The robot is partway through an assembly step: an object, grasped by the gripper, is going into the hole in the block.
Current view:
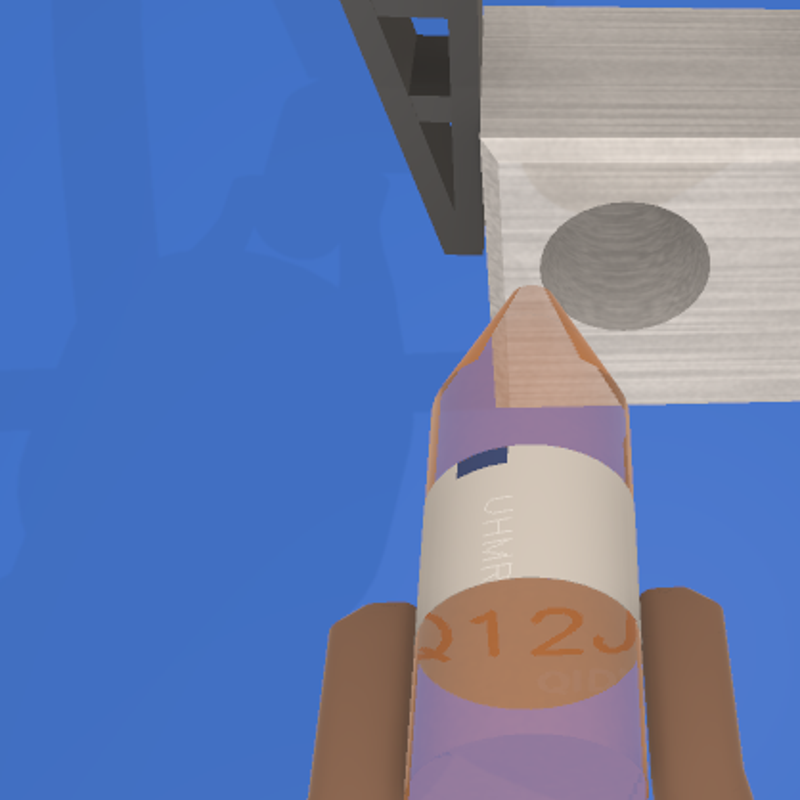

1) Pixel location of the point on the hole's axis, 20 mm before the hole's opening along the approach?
[635, 399]
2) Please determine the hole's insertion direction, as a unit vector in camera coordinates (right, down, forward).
[-0.11, -0.72, 0.69]
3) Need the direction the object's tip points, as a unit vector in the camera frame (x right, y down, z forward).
[-0.10, -0.71, 0.69]
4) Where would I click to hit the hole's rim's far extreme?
[626, 330]
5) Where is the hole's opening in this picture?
[625, 268]
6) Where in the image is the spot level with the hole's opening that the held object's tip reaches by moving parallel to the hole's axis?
[531, 199]
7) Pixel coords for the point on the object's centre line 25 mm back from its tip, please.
[530, 496]
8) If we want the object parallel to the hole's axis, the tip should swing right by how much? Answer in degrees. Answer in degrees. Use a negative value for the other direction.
-1
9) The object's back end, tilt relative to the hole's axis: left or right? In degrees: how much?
1 deg left
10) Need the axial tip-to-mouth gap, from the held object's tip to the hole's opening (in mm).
15.9
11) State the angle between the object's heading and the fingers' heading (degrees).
6
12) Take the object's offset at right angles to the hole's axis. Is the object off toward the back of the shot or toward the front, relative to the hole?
Toward the front
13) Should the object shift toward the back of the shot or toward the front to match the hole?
Toward the back
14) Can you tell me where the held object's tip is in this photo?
[532, 302]
